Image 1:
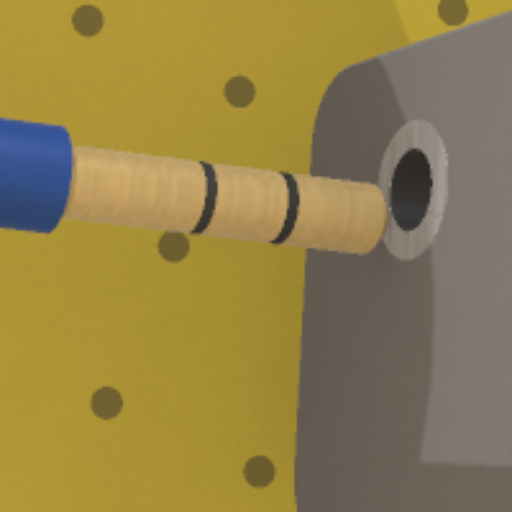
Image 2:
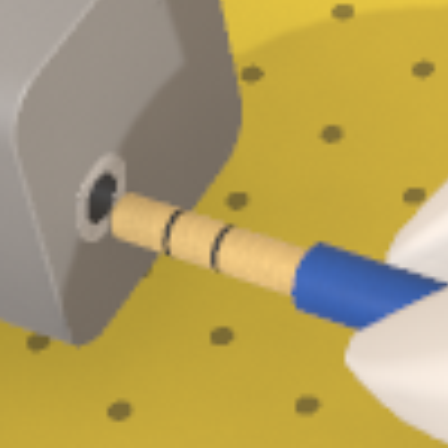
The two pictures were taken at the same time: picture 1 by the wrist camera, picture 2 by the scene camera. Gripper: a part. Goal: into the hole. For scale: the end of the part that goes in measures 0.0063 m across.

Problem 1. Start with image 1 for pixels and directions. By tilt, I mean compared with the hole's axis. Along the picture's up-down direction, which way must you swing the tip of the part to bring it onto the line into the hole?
Upward
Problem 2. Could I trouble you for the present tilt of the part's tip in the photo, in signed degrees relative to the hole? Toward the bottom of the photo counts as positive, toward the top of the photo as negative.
+3°
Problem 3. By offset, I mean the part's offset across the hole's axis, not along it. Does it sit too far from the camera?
Yes.
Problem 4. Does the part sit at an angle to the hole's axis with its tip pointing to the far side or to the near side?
far side
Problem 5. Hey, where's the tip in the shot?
[375, 220]
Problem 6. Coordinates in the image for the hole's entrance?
[410, 189]
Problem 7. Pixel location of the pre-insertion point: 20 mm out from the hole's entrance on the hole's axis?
[183, 173]
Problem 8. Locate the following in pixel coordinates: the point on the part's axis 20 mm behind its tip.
[163, 193]
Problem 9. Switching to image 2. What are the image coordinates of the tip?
[119, 213]
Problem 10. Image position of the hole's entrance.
[101, 197]
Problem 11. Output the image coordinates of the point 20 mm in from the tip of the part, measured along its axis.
[247, 255]
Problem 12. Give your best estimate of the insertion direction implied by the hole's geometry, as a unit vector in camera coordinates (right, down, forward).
[-0.92, -0.30, 0.26]
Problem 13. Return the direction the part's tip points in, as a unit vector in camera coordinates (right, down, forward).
[-0.90, -0.29, 0.33]
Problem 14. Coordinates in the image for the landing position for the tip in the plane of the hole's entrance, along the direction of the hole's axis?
[117, 213]
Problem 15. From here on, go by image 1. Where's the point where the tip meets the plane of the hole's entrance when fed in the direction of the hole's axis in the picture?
[378, 220]
